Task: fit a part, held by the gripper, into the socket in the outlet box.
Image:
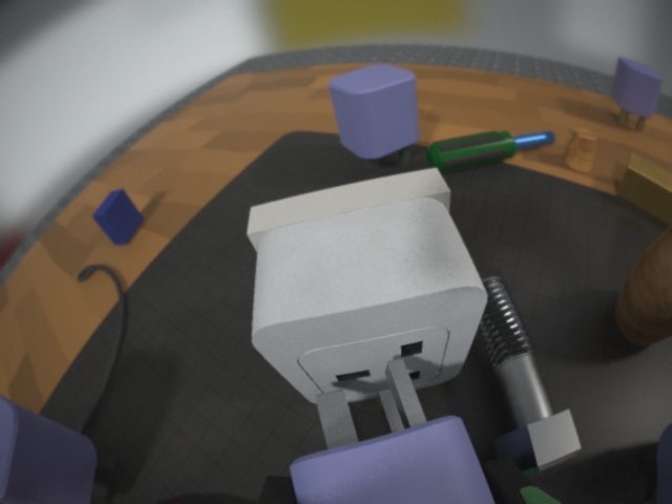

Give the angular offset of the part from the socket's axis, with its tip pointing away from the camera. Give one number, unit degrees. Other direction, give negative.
0
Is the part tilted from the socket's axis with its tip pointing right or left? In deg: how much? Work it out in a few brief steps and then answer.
Tip at [355, 387]
30 mm back along its center line: [386, 489]
If it were straight, that would be at [370, 492]
The difference has a component of 16.5 px right
At about 4.01 px/mm, that's 16.5 / 4.01 = 4.1 mm
Its tail end leans asin(4.1 / 30) = 8° that way, so its tip points left
Answer: 8 degrees left
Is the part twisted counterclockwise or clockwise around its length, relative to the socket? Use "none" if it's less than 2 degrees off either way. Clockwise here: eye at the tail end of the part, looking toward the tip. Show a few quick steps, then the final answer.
Across its tip, its midline runs from [315, 396] to [394, 377]
Matched to the socket, that would run from [316, 399] to [394, 375]
So it's rolled about 11° clockwise
Answer: clockwise
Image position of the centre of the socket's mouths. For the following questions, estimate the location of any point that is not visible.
[378, 371]
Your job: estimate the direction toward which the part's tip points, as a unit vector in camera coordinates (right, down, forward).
[-0.24, -0.71, 0.66]
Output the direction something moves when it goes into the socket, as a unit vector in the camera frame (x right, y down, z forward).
[-0.11, -0.75, 0.66]
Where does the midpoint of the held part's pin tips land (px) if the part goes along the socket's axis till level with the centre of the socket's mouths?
[353, 375]
